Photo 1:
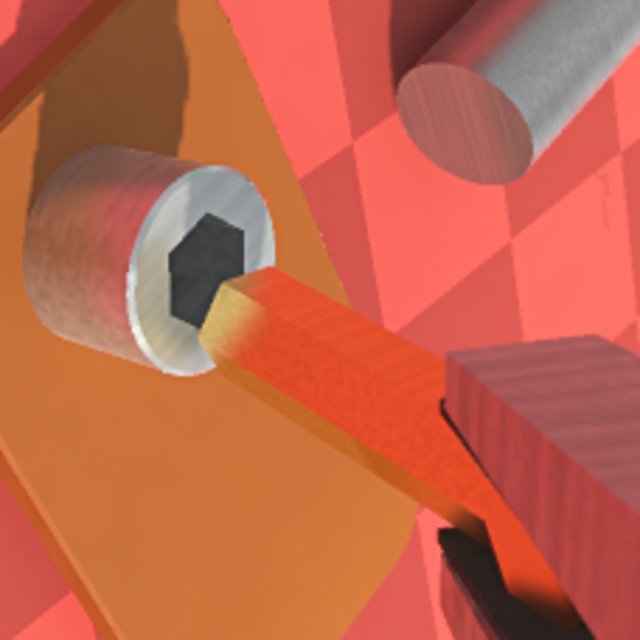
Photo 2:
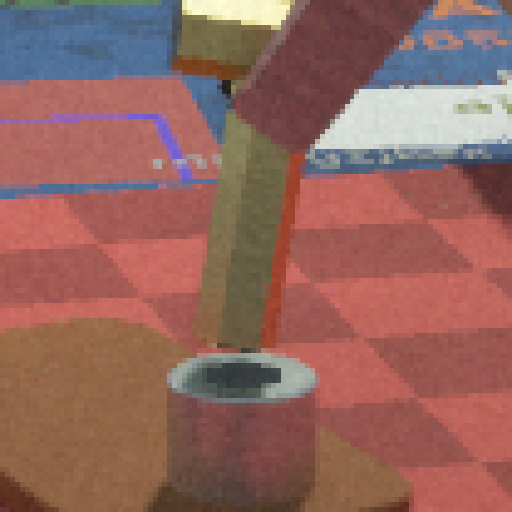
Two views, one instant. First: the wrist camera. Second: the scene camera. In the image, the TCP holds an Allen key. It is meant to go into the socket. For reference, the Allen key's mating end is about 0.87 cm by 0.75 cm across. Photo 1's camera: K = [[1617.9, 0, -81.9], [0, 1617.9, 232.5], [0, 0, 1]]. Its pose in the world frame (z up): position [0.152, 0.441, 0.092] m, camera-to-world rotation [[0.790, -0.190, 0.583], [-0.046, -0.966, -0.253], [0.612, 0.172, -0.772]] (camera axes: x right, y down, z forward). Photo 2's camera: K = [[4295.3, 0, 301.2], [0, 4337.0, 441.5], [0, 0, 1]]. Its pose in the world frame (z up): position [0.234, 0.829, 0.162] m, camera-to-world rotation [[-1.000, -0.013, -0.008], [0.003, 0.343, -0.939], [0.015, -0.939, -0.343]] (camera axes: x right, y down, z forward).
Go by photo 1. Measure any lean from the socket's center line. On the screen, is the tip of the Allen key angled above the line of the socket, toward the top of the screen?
Yes
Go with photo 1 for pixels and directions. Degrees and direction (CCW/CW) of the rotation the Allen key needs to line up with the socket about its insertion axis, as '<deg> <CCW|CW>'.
23 CCW
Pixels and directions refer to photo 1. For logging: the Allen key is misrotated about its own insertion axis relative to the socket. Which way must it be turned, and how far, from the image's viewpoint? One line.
counterclockwise 23 degrees
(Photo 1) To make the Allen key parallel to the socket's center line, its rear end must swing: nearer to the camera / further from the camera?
Further
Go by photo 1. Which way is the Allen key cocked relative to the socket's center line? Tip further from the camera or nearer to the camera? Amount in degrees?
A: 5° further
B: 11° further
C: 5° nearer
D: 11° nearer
A
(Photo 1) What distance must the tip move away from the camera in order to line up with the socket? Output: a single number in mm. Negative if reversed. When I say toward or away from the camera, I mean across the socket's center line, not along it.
-2.3
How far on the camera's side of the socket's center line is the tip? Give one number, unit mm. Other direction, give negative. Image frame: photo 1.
-2.3
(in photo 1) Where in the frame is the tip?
x=240, y=317
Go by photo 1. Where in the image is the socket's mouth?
x=207, y=272
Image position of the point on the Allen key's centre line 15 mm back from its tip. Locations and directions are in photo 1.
x=390, y=406
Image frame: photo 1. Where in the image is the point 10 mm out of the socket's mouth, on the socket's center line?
x=318, y=300
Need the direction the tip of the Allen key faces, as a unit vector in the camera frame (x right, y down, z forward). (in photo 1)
[-0.49, -0.34, 0.80]
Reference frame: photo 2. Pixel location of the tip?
x=232, y=345
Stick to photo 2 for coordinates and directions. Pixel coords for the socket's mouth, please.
x=243, y=374
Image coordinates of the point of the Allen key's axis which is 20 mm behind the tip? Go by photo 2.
x=263, y=155
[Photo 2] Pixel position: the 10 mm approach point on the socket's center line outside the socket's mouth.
x=244, y=282
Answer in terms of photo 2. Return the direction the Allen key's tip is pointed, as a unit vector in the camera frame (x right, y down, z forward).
[-0.16, 0.97, 0.19]
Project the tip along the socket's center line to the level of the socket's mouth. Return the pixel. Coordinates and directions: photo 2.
x=232, y=364
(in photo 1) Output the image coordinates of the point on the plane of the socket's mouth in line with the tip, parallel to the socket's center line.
x=218, y=311
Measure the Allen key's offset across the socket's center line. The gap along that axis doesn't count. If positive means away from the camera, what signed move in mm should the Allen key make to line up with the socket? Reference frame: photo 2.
-3.2 mm
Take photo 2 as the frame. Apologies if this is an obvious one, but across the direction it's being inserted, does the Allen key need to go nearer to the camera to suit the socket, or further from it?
nearer
